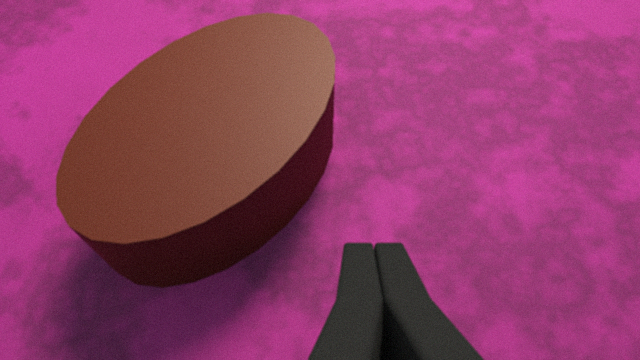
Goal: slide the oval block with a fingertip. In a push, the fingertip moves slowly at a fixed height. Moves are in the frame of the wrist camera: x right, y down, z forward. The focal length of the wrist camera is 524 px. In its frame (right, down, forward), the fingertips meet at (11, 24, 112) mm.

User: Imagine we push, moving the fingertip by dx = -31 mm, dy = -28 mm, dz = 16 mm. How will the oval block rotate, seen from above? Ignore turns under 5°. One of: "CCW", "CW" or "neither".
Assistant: neither

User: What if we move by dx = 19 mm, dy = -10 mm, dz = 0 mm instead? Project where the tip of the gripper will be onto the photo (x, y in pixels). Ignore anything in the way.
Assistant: (462, 246)
